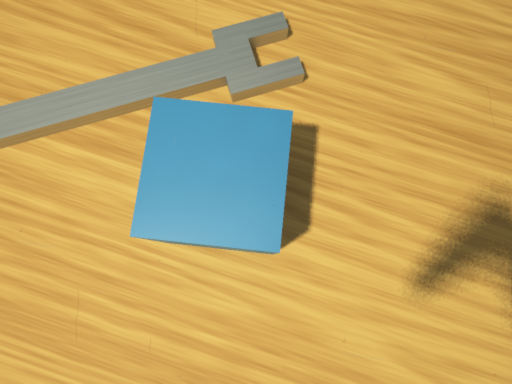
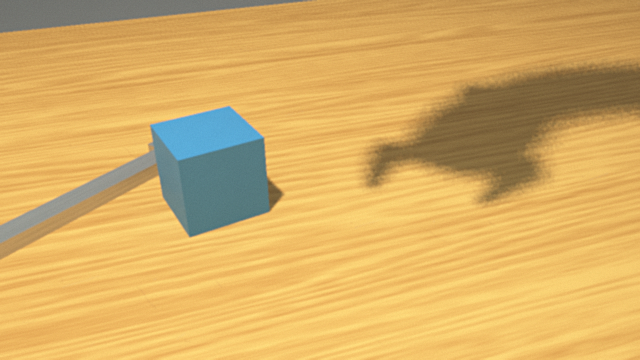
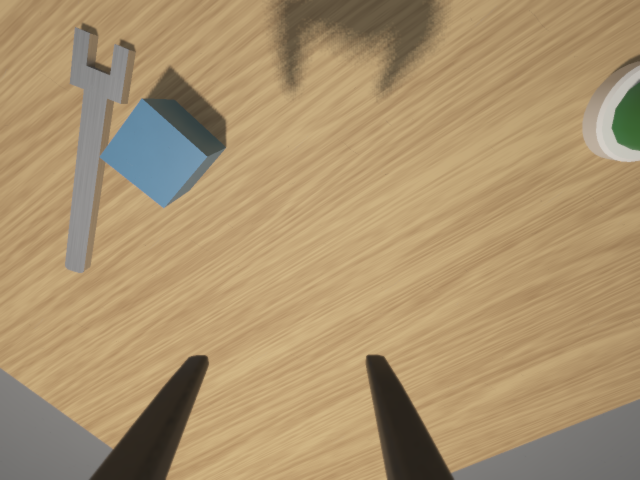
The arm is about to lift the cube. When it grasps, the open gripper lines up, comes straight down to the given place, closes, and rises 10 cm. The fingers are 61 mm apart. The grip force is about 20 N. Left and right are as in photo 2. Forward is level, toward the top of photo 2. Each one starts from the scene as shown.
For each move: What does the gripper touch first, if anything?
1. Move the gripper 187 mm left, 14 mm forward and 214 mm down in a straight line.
Nothing
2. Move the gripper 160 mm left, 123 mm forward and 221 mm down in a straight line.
The cube
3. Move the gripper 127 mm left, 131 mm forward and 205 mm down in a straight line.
The cube
